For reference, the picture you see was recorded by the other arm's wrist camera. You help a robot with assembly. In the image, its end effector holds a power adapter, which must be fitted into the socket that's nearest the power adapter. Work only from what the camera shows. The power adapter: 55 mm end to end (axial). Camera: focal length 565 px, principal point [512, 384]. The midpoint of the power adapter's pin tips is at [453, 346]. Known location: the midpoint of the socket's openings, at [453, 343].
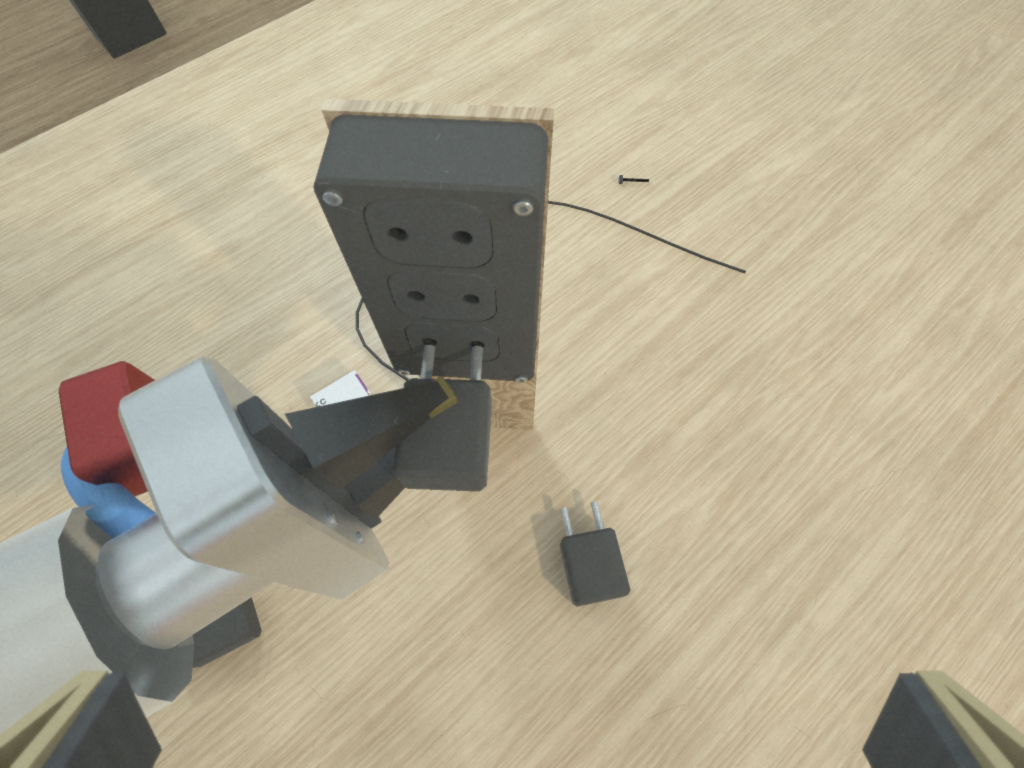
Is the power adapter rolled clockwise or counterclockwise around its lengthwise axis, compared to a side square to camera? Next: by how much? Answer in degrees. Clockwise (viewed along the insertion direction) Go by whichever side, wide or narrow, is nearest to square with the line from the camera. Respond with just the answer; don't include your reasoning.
counterclockwise, 9.2°
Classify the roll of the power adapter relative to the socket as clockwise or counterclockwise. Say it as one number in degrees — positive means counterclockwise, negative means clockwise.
+0.6
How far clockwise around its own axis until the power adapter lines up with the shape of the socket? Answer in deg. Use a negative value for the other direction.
+0.6
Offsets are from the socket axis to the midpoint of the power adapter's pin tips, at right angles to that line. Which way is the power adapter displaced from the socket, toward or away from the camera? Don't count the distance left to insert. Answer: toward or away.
away
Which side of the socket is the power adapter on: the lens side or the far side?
the far side
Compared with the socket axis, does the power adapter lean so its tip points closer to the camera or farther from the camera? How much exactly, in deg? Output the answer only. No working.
closer, 0.5°
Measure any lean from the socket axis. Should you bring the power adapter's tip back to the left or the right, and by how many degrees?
The right, 1.9°
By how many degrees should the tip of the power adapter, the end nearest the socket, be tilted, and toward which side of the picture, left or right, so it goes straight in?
1.9° to the right
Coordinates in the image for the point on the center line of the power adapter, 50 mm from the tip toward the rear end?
[441, 469]
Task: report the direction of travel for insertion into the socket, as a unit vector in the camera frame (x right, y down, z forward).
[0.07, -0.90, 0.42]
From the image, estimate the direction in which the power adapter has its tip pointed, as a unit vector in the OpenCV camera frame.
[0.04, -0.91, 0.41]
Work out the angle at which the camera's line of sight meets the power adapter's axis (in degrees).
62.6°
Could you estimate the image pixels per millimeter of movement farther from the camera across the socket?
1.2
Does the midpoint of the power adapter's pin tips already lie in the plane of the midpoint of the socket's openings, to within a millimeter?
yes
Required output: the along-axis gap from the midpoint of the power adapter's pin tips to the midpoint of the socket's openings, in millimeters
0 mm
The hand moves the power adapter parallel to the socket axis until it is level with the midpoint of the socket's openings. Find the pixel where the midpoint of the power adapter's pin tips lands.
[453, 345]
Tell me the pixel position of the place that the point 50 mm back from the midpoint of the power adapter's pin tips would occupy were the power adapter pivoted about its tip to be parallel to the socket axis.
[437, 468]
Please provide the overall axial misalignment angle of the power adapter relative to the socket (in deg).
1.9°
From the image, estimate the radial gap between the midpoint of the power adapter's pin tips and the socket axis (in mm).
2 mm
